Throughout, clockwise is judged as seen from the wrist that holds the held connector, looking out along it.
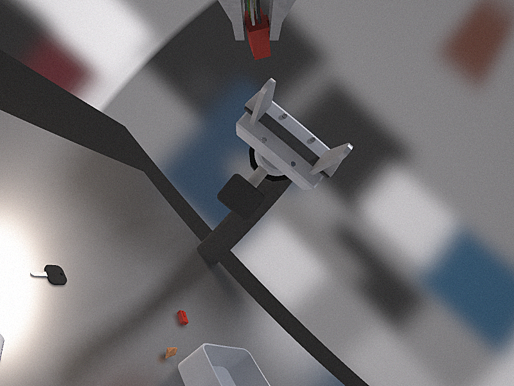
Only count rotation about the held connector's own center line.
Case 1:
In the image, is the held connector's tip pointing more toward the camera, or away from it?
away

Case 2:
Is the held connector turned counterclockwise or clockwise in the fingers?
counterclockwise

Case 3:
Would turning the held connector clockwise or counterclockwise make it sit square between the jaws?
clockwise
